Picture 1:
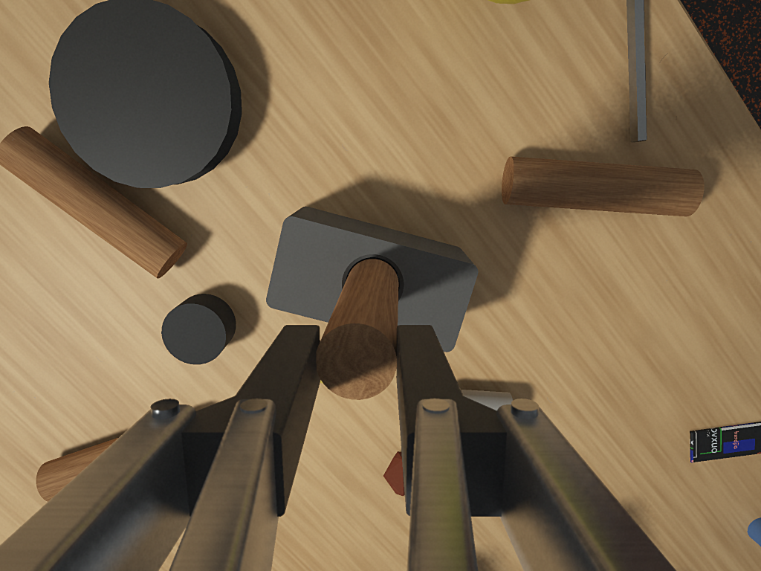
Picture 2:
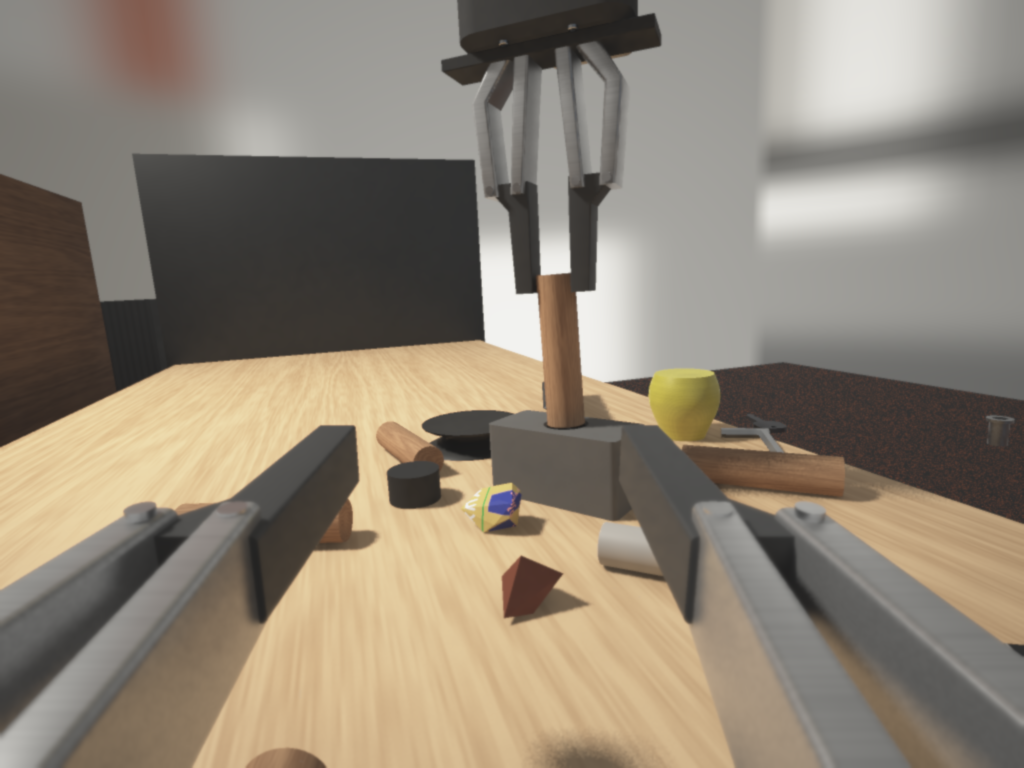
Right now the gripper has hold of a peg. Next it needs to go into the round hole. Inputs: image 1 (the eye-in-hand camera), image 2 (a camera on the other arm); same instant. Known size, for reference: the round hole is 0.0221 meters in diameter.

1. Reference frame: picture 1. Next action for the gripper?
Tilt the peg's rear end 2° right, pivoting on its tip. Then guide it straight in.
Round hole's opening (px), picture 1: (372, 284)
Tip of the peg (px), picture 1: (372, 284)
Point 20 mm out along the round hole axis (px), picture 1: (371, 297)
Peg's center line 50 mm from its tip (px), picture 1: (364, 323)
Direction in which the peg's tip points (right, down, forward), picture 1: [0.04, -0.25, 0.97]
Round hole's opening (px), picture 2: (565, 423)
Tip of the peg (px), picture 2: (566, 422)
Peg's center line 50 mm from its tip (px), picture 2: (559, 333)
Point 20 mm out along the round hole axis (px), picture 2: (564, 388)
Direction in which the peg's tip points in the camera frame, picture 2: [0.09, 0.98, 0.17]
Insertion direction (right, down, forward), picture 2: [0.05, 0.98, 0.18]
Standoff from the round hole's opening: 0.6 mm
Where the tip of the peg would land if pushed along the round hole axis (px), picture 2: (566, 423)
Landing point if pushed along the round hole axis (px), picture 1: (372, 283)
